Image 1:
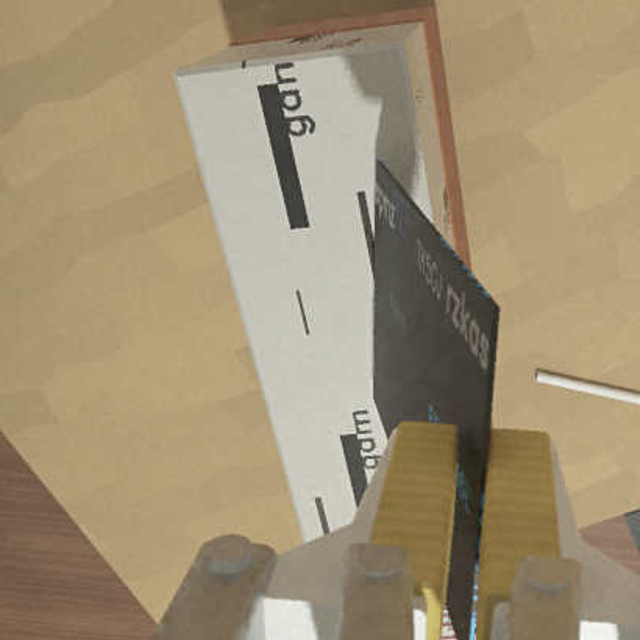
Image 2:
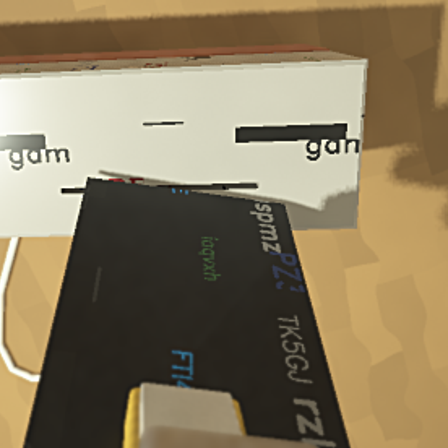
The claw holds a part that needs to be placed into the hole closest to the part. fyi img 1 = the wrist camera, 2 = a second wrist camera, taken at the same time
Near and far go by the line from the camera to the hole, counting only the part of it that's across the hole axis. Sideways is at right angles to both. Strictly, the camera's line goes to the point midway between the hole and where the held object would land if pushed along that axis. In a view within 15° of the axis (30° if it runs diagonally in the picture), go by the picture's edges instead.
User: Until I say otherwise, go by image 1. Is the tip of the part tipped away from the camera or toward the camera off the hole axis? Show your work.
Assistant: Tip at (376, 286)
50 mm back along its center line: (423, 385)
If it were straight, that would be at (336, 398)
The difference has a component of 33.2 px toward the camera
At about 5.31 px/mm, that's 33.2 / 5.31 = 6.3 mm
Its back end leans asin(6.3 / 50) = 7° that way, so its tip points away from the camera
So: away
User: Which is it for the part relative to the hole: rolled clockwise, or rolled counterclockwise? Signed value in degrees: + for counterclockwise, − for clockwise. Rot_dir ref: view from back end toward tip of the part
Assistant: -11
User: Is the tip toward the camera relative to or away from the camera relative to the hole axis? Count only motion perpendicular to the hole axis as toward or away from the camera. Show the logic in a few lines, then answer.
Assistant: Image 1: tip at (376, 286), hole at (383, 312)
Image 2: tip at (186, 191), hole at (159, 188)
Let g be the gap along the axis, d the offset away from image 1's camera, and s the offset to the right in image 1
s ≈ -3.4 mm
In image 1 it looks -4.8 mm out along the axis: 0.41 g + 0.91 d + 0.02 s = -4.8
In image 2 it looks 7.5 mm across the axis (right is positive): -0.95 d - 0.33 s = 7.5
Solving: g = 3.4 mm, d = -6.7 mm
So: toward
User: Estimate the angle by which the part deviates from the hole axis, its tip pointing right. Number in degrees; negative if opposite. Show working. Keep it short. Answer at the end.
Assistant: Tip at (376, 286)
50 mm back along its center line: (423, 385)
If it were straight, that would be at (336, 398)
The difference has a component of 79.1 px right
At about 6.14 px/mm, that's 79.1 / 6.14 = 12.9 mm
Its back end leans asin(12.9 / 50) = 15° that way, so its tip points left
So: -15
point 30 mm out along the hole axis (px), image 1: (364, 373)
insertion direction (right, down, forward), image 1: [0.02, -0.47, 0.88]
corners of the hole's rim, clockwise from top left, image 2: (62, 188), (256, 182), (256, 188), (63, 194)
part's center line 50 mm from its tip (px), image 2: (190, 328)
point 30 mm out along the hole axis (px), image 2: (154, 225)
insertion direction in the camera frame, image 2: [0.04, -0.30, 0.95]
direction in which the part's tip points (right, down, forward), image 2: [0.04, -0.56, 0.83]
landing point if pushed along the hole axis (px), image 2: (186, 188)
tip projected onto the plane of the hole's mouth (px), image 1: (378, 280)
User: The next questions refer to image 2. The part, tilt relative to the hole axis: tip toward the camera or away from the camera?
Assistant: toward
